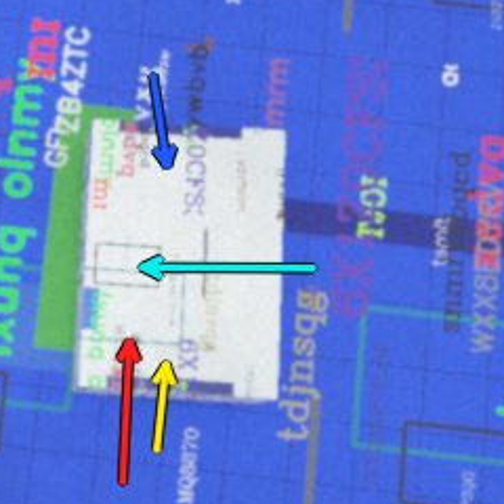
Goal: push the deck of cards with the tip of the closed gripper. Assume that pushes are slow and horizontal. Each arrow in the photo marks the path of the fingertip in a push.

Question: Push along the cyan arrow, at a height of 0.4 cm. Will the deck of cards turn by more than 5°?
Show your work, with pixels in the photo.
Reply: The push goes from (313, 268) to (142, 267).
In the photo, it goes mostly left.
The center of mass is at (176, 264). Projected to the push's height, it's at (173, 267).
The push's line passes through the center of mass.
Pushing left, through the center of mass, slides it with almost no turn.
Answer: No
